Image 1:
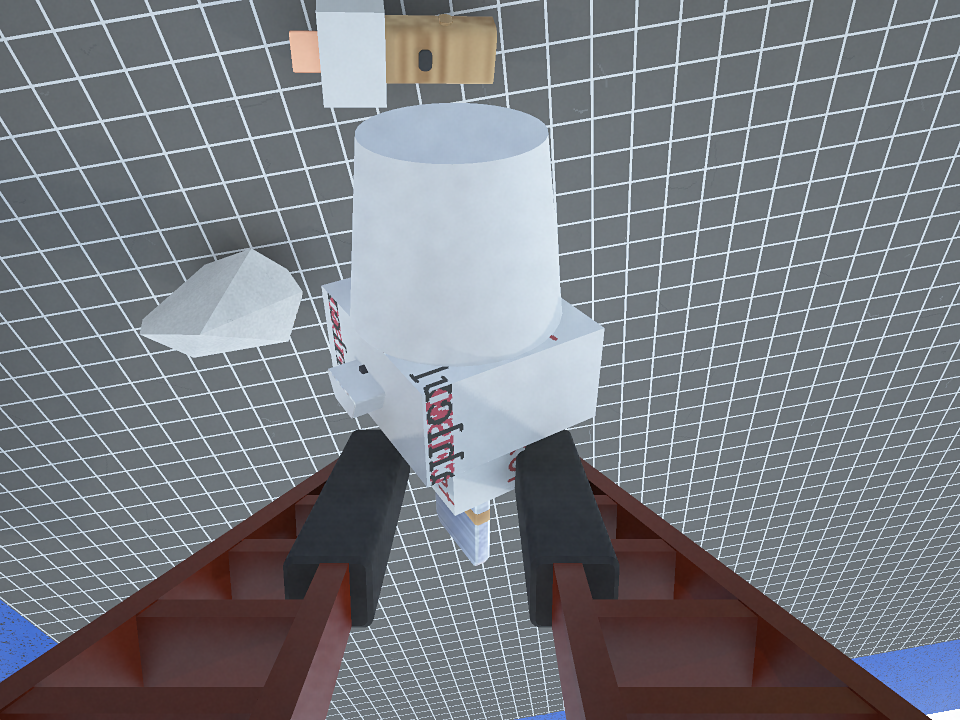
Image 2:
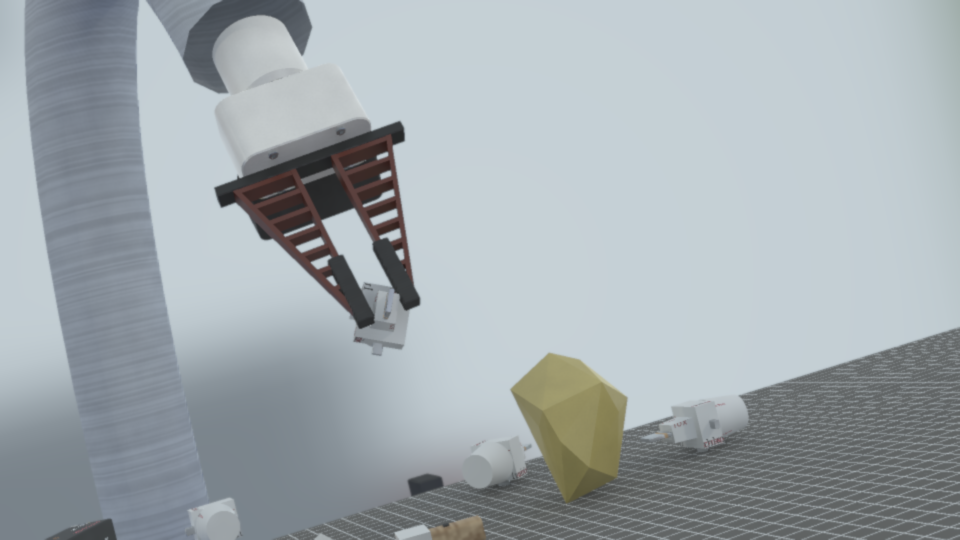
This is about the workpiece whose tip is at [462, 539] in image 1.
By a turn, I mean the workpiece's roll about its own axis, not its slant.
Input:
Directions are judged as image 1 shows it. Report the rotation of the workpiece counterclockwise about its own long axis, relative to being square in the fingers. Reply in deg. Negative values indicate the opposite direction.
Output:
32

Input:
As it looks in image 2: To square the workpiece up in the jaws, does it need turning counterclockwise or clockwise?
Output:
Counterclockwise

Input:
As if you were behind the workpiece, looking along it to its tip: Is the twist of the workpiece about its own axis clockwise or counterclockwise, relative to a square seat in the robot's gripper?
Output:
Counterclockwise

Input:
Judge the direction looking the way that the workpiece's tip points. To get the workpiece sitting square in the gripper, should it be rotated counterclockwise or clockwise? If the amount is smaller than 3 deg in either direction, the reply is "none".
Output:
Clockwise
